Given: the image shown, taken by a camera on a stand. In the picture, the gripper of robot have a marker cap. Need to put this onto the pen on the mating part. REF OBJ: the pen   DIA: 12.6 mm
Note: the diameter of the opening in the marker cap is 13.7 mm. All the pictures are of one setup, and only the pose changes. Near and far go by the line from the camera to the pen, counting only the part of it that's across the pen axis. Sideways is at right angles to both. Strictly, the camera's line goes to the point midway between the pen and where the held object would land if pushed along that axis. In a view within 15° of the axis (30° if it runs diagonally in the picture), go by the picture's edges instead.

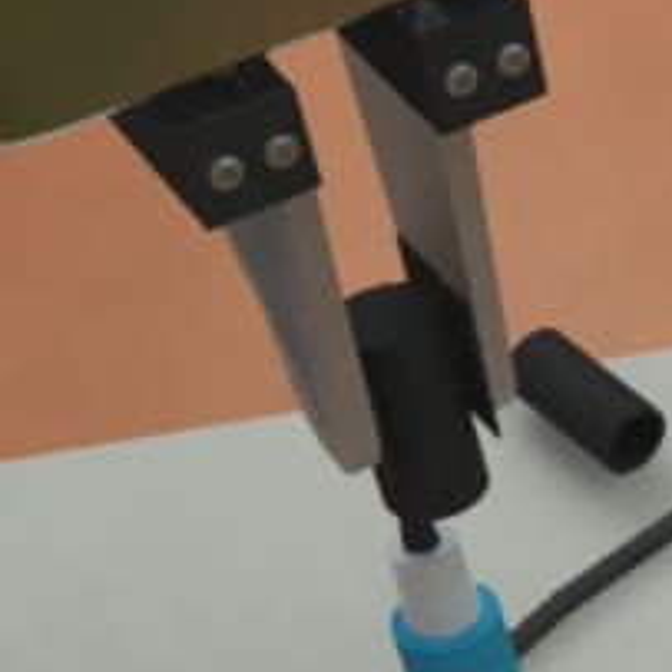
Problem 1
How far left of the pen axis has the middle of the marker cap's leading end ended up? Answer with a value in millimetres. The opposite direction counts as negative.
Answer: -4.7
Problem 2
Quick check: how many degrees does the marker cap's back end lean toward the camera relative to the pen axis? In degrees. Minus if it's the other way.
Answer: 0
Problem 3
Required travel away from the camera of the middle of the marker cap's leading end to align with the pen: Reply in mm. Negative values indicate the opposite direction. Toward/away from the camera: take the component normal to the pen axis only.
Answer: 2.5

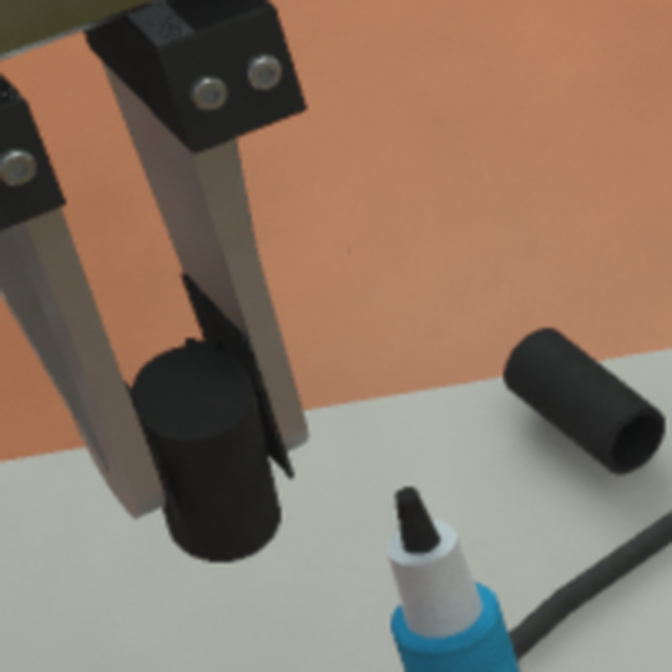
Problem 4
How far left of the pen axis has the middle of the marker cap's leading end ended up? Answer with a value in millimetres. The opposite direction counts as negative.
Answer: 27.4
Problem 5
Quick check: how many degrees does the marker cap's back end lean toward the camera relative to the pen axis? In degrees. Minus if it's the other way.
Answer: 20

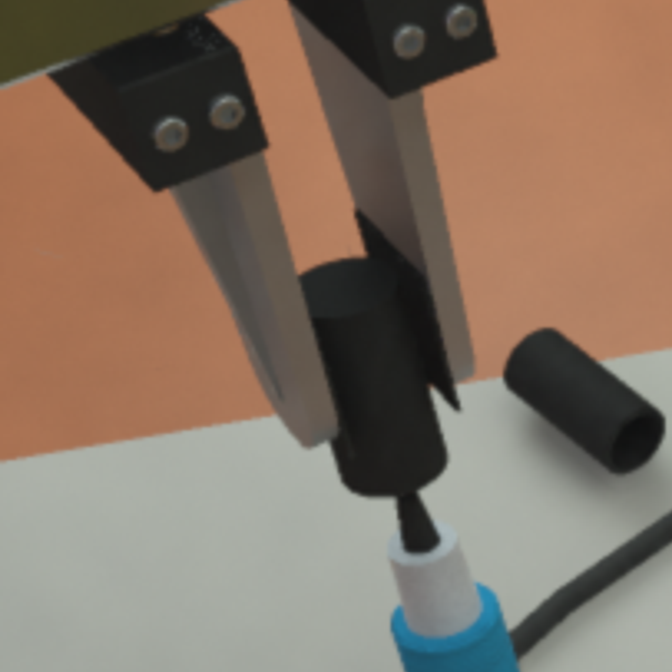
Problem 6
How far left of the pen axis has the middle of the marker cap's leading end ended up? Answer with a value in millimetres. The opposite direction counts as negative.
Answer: 0.4
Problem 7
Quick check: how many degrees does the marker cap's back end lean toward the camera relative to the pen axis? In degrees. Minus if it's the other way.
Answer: -3
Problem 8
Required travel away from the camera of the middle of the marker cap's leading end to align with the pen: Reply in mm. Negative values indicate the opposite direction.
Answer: -1.6

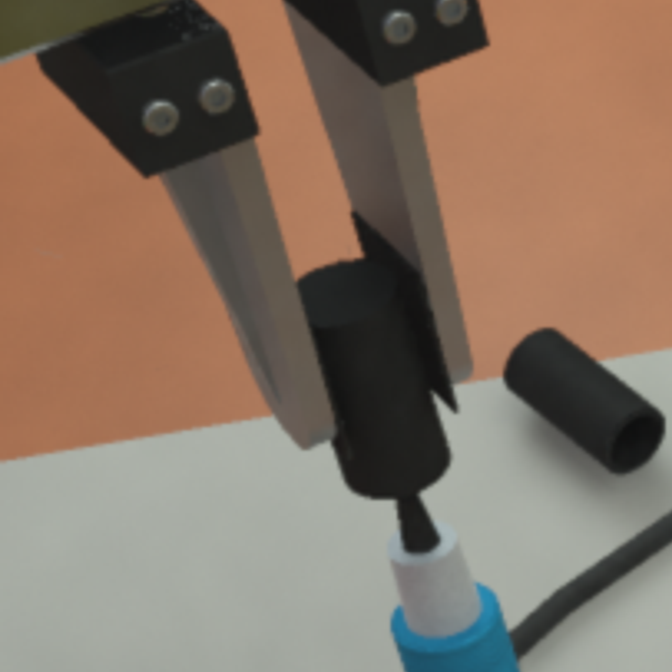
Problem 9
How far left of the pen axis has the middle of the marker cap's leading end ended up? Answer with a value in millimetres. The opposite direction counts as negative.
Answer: -0.1
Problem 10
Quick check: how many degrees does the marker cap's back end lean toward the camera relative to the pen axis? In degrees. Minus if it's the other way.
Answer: 0
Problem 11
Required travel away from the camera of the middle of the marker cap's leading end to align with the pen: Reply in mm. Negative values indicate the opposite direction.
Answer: -0.1

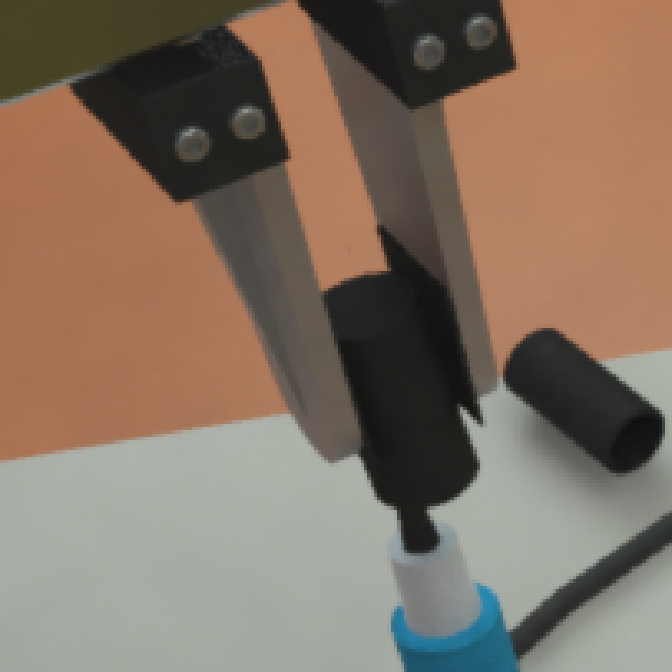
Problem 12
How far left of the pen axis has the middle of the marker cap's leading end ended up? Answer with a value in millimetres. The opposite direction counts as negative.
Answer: -3.9
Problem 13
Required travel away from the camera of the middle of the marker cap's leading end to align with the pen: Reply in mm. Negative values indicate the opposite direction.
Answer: -1.1

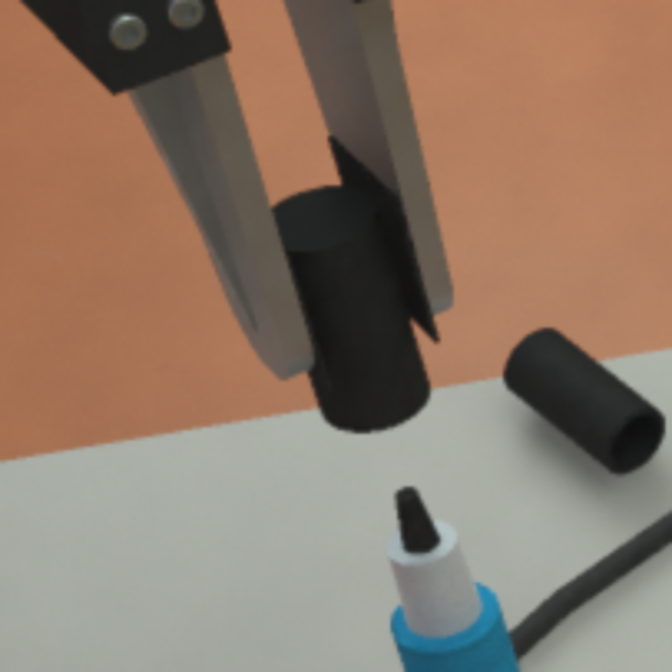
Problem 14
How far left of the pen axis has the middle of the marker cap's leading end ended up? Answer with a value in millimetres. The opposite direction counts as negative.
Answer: 0.0
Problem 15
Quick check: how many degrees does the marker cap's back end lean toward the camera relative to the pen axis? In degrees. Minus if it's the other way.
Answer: 0
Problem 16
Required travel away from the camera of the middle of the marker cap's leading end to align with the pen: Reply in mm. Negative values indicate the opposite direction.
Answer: 0.0

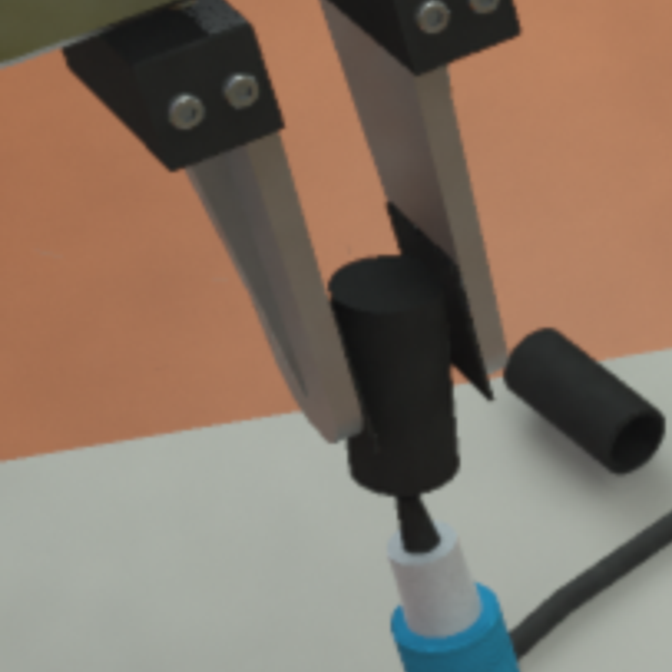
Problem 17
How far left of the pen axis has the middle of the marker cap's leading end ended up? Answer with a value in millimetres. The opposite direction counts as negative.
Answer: -1.0
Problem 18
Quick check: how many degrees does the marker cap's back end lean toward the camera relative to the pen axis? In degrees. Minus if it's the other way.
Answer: -2
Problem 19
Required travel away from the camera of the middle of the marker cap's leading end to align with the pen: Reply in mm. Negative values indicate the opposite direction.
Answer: -1.3

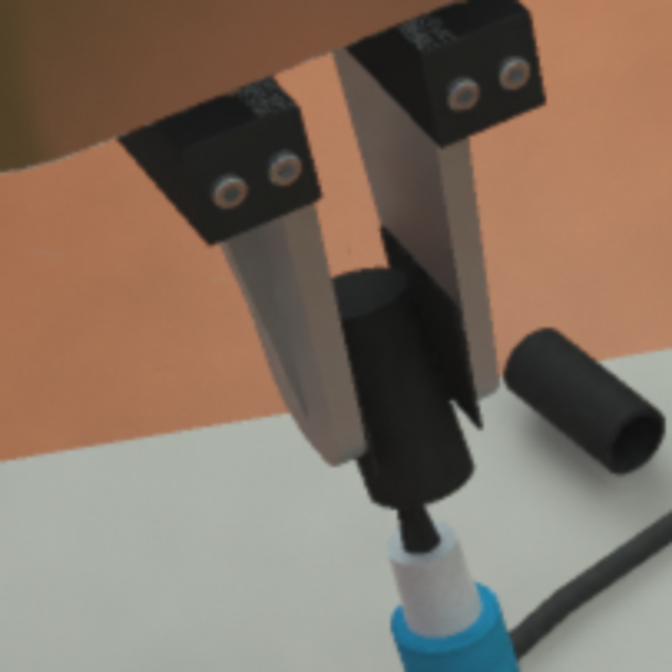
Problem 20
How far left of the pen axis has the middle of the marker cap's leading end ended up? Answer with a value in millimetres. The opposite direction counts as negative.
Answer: -3.0
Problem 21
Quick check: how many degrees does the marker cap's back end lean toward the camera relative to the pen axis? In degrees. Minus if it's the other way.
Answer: -9
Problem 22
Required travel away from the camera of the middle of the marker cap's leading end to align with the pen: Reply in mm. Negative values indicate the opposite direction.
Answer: 1.7
